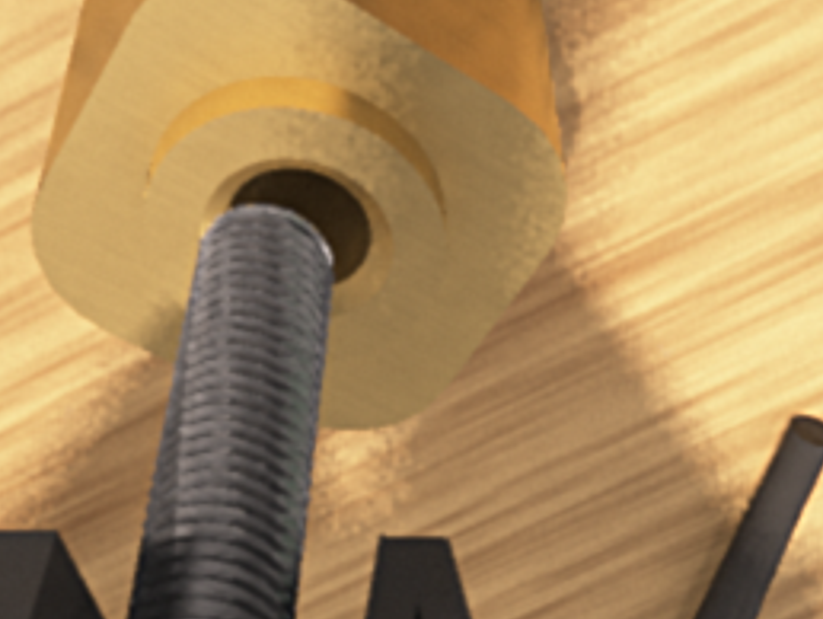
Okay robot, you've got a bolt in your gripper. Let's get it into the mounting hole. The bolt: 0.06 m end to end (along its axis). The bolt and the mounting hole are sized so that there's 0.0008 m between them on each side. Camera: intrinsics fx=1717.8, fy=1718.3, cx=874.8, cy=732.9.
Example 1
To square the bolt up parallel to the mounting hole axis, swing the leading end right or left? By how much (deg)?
Left, 2°
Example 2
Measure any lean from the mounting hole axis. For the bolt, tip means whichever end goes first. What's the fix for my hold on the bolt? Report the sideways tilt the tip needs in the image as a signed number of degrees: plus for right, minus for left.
-2°
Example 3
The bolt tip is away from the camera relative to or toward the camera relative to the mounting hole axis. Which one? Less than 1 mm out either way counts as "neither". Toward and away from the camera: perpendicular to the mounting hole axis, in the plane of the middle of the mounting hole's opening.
Toward
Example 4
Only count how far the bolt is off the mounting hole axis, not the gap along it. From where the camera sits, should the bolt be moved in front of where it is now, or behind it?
behind
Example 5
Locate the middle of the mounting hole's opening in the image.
(299, 242)
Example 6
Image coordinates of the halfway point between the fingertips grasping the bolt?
(252, 612)
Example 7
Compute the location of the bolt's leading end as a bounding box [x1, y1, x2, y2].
[201, 202, 332, 311]
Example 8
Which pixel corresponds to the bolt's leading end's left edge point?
(201, 247)
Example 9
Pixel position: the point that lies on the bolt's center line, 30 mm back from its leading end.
(229, 512)
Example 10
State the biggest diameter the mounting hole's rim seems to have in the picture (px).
149 px
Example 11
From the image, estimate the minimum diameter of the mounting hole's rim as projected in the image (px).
120 px
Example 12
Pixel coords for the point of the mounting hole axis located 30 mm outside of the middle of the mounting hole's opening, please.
(286, 472)
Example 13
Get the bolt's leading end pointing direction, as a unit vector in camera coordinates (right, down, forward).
[-0.15, -0.74, 0.66]
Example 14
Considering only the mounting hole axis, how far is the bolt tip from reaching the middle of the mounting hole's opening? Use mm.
9.6 mm
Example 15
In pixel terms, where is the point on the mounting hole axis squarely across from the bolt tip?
(295, 308)
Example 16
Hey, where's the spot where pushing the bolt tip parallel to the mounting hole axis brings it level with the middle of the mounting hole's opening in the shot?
(272, 192)
